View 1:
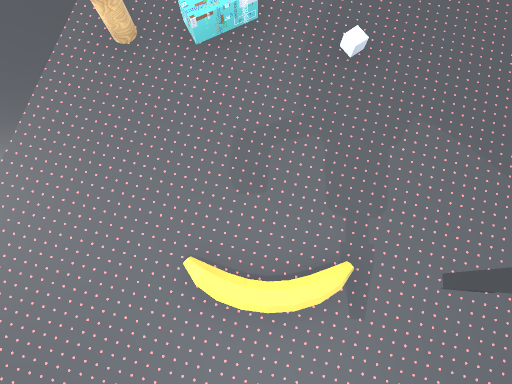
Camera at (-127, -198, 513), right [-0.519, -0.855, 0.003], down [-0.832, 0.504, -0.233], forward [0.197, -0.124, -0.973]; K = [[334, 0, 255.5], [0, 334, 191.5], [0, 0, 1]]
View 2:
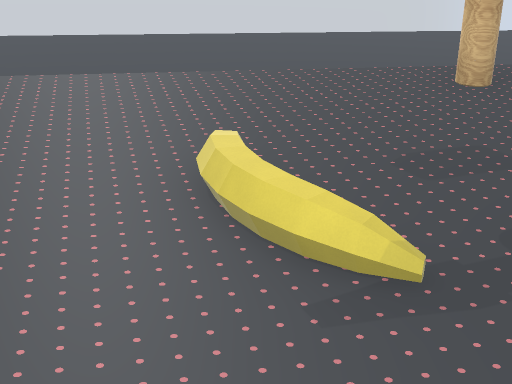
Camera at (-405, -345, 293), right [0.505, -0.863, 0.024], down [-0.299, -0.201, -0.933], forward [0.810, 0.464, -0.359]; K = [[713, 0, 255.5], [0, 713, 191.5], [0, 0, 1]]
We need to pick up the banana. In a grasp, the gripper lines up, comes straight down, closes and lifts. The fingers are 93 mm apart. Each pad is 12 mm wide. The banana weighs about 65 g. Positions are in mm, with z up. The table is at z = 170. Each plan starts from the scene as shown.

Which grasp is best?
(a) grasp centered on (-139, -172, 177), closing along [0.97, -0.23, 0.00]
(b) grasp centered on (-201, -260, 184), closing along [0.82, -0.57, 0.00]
(a)

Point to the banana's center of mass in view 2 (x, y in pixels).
(263, 188)
